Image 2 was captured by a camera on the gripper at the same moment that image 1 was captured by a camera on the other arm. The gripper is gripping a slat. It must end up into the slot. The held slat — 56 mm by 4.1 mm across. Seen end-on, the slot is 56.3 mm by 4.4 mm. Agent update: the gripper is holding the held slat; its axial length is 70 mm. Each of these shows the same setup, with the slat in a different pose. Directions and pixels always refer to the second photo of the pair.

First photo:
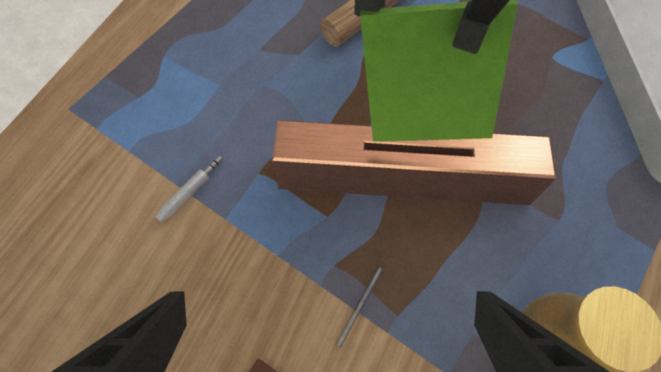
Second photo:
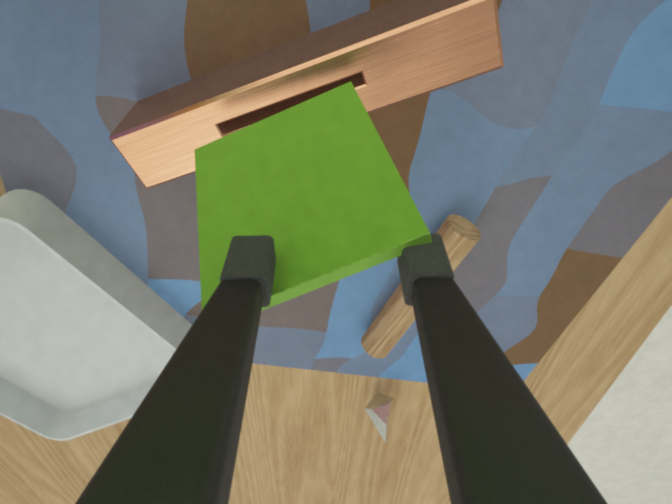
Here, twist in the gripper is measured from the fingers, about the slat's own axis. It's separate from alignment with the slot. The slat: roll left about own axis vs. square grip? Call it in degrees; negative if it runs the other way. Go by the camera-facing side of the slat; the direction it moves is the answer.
18
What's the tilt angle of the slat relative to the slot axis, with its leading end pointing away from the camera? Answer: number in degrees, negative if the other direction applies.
-4
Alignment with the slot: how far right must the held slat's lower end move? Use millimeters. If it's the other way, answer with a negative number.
4.0
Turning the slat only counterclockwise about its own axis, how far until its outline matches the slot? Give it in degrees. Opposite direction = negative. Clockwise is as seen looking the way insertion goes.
0
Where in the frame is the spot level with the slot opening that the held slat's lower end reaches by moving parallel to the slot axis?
(278, 100)
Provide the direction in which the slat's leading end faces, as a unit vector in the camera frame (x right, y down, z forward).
[-0.23, -0.72, 0.65]
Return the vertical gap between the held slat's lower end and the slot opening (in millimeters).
16.7 mm

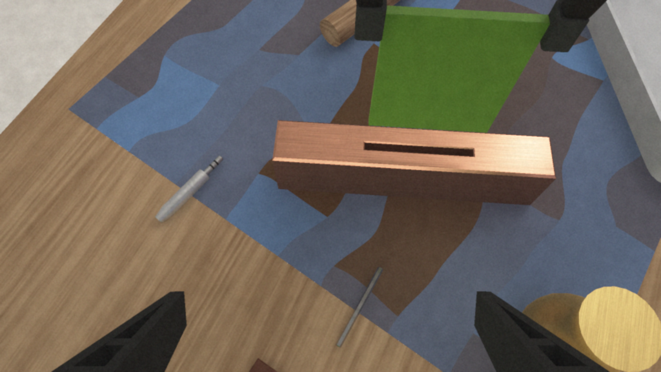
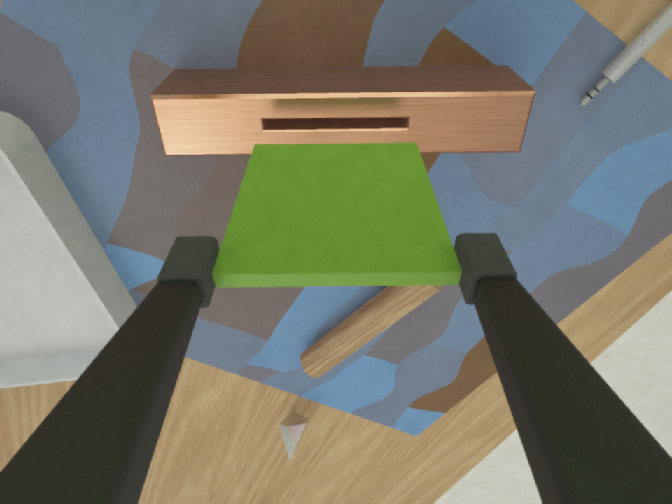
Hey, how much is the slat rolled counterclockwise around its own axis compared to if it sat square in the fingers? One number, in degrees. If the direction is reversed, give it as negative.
0
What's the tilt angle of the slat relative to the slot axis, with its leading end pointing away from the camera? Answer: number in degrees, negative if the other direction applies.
0
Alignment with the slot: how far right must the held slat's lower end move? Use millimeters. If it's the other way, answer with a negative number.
0.0
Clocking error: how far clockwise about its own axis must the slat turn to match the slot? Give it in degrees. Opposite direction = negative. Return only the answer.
0
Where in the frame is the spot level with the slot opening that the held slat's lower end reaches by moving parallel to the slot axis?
(335, 124)
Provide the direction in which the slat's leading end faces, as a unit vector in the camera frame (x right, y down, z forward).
[-0.01, -0.60, 0.80]
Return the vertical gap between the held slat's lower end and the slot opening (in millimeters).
22.1 mm

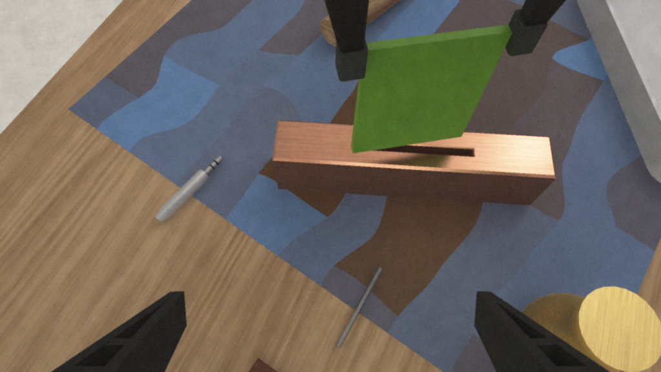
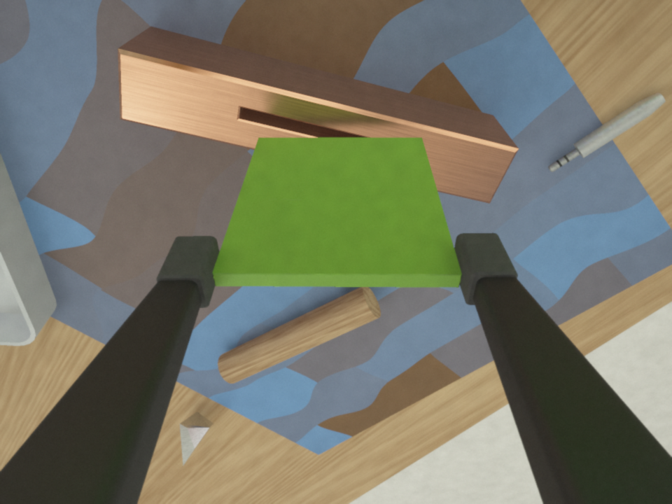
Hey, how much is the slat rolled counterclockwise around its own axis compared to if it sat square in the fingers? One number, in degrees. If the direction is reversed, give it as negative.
0
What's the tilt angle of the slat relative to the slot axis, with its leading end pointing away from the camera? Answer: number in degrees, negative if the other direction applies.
-2
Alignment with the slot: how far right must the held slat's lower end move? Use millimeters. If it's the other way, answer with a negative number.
-8.2
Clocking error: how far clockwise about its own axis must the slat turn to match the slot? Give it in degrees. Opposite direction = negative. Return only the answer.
15
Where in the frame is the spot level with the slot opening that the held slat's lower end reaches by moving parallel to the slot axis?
(339, 131)
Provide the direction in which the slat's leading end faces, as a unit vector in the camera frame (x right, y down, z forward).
[0.02, -0.63, 0.77]
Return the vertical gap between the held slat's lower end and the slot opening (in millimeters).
9.8 mm

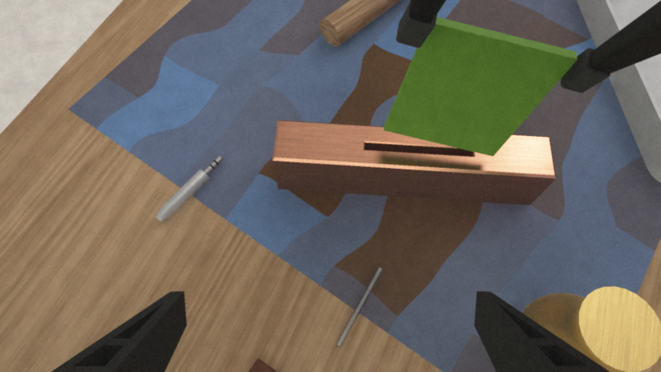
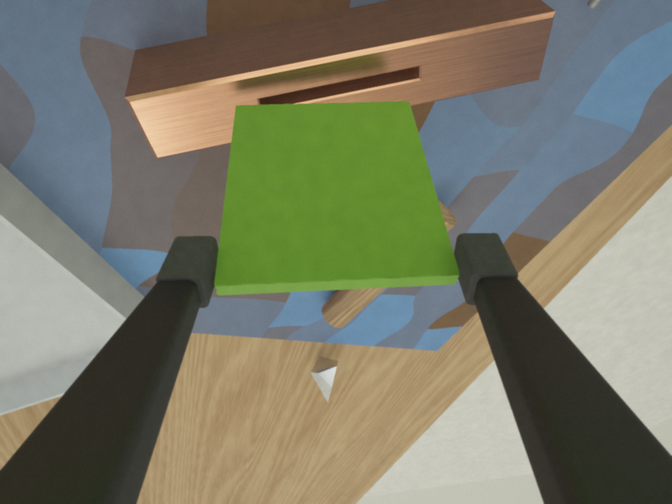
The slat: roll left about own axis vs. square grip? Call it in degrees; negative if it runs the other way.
-1
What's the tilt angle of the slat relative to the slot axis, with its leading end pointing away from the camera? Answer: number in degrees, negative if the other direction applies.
-1
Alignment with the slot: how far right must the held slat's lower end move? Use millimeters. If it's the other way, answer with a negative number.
7.5
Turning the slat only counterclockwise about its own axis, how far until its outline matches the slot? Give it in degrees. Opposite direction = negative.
7
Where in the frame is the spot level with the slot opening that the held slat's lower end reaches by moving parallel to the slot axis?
(317, 91)
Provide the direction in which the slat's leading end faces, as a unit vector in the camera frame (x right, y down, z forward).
[-0.07, -0.78, 0.62]
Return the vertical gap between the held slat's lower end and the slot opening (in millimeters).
10.9 mm

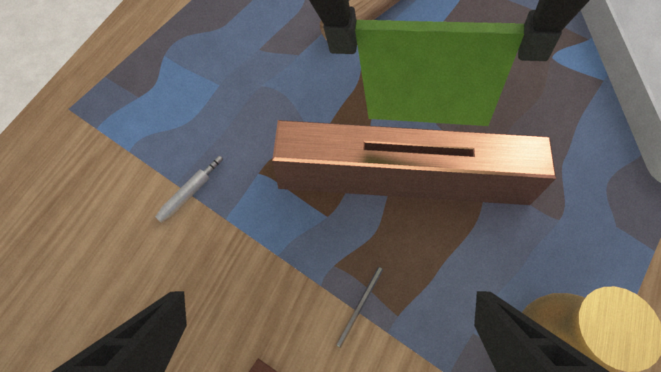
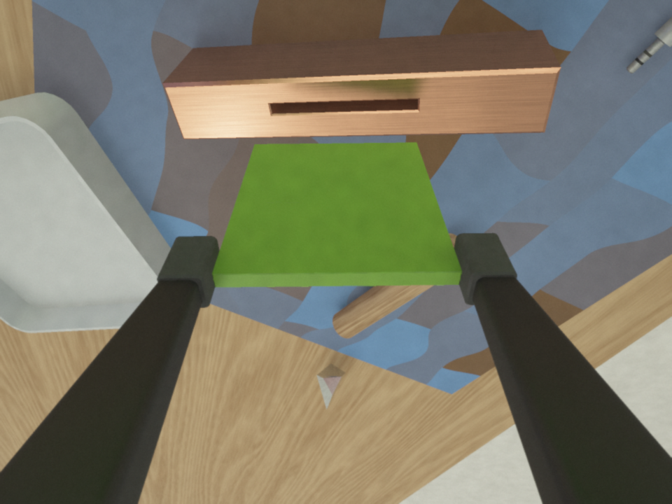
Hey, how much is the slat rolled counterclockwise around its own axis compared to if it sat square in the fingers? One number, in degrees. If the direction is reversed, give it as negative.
0
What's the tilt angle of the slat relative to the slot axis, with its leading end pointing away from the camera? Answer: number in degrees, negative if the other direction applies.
10
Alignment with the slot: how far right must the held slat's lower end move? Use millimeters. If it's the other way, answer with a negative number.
-1.0
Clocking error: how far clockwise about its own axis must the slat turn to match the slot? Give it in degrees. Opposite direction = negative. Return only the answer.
-5
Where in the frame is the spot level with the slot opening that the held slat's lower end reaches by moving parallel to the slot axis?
(343, 115)
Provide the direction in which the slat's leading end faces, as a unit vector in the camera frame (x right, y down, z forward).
[-0.01, -0.60, 0.80]
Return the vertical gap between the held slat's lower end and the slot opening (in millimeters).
22.7 mm
